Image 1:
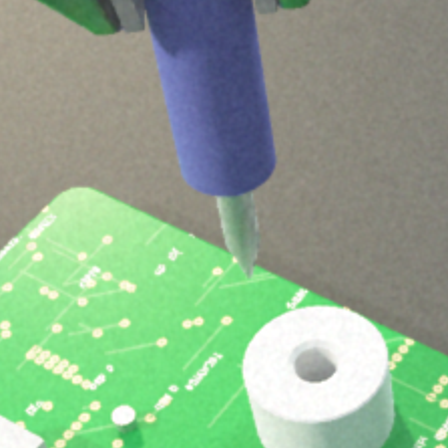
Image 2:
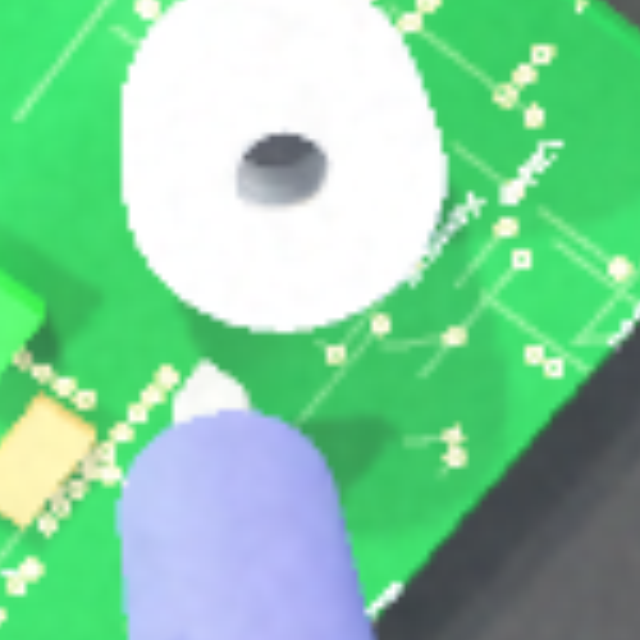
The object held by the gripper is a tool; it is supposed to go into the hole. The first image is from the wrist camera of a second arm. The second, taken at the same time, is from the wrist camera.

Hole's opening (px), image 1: (315, 361)
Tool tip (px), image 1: (249, 276)
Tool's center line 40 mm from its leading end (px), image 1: (205, 40)
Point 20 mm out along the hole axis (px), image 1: (299, 275)
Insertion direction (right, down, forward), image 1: [0.01, 0.55, 0.83]
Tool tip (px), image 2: (204, 367)
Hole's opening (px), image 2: (285, 185)
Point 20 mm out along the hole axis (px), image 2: (306, 296)
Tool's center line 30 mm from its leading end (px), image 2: (240, 585)
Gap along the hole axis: 24.1 mm
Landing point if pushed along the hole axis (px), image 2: (191, 226)
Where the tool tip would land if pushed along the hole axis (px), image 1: (273, 381)
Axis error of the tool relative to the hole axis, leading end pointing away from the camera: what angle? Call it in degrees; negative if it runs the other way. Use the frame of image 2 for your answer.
2
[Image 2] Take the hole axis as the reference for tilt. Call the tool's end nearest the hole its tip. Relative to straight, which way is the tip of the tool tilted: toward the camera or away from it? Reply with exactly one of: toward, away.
away
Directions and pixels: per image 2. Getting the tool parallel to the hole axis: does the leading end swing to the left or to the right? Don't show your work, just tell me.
Right
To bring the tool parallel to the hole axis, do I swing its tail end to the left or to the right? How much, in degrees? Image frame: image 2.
Left, 2°
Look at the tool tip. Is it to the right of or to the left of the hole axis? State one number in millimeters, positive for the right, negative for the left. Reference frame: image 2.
-6.9
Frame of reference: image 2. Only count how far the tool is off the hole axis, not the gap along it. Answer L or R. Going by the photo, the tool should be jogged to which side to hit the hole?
R
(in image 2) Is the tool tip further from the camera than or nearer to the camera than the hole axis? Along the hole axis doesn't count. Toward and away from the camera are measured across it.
Further
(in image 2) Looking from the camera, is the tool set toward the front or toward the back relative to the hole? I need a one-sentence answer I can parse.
It is set toward the back.
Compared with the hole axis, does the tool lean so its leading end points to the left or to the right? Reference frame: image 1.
Left
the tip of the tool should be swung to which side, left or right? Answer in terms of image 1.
right
